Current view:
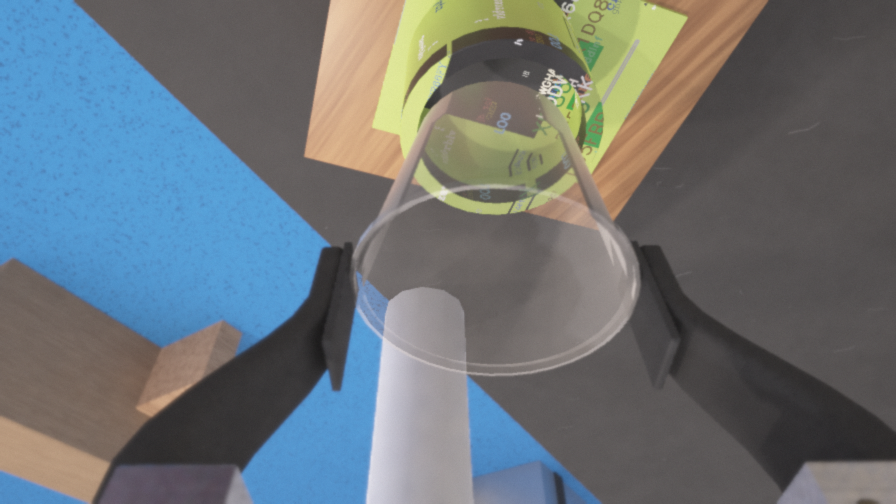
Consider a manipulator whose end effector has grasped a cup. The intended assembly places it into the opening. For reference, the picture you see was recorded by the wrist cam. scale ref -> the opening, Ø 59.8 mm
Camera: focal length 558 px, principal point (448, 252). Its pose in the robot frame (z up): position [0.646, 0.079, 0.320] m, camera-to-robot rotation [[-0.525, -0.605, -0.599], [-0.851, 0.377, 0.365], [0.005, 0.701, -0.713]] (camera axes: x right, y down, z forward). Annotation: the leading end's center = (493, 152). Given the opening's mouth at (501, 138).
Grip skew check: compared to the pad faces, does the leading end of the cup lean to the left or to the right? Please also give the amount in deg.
Right, 4°
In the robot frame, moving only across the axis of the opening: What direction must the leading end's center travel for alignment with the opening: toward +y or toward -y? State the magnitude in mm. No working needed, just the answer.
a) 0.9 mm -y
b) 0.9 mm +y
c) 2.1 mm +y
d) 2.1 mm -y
c
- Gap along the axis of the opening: 26.6 mm
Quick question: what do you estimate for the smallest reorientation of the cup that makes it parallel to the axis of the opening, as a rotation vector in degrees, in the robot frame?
[4, -2, 0]
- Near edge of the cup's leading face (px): (484, 81)
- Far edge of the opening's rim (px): (508, 202)
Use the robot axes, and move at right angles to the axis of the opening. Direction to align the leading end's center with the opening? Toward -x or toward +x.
-x
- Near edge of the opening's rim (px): (492, 59)
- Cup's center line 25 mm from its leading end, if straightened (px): (499, 204)
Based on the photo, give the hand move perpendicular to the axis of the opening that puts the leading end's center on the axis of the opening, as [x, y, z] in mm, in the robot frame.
[-13.2, 2.1, 0.0]
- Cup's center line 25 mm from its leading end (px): (492, 205)
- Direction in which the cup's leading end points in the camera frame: [0.06, -0.71, 0.70]
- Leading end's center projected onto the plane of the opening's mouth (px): (488, 107)
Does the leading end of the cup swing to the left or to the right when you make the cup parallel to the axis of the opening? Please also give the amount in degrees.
Left, 4°
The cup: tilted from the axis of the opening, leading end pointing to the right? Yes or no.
Yes
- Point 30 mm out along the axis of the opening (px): (508, 191)
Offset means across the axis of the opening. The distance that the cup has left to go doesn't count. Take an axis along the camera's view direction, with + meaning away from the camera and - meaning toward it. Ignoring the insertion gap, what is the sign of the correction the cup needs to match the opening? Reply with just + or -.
+
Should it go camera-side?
No.
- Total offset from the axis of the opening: 13.4 mm
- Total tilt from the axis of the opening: 4°
